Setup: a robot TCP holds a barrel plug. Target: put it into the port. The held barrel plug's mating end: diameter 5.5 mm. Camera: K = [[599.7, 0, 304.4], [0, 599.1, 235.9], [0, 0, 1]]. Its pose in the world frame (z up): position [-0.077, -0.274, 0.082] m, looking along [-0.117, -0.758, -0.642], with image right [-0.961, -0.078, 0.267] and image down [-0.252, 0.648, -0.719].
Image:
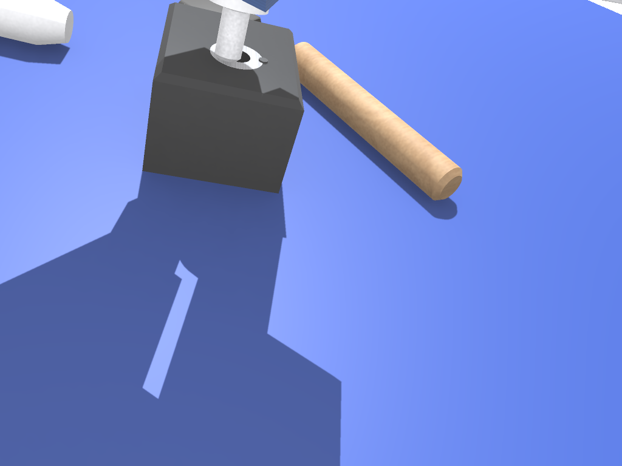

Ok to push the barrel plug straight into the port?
No. Swing the barrel plug's top 12° toward the camera, pivoting on its leading end. Move the barrel plug 1.8 mm right and 3.8 mm away from the camera. Then push it straight in.

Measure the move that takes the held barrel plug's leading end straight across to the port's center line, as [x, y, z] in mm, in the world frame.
[-1.5, -3.9, 0.0]

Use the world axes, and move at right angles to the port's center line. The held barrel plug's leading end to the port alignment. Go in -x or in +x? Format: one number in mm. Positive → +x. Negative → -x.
-1.5

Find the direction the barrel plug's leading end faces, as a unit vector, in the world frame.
[-0.02, 0.20, -0.98]

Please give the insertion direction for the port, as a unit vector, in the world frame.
[0.00, 0.00, -1.00]

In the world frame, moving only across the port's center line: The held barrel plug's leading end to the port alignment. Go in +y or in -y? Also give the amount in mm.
-y, 3.9 mm
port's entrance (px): [236, 55]
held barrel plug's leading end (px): [227, 59]
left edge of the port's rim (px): [223, 52]
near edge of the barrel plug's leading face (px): [226, 61]
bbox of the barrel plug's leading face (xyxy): [217, 55, 236, 62]
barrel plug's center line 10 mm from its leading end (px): [236, 9]
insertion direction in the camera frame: [-0.27, 0.72, 0.64]

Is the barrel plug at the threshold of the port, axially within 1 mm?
yes
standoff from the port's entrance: 0.5 mm
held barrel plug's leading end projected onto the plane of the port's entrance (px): [226, 61]
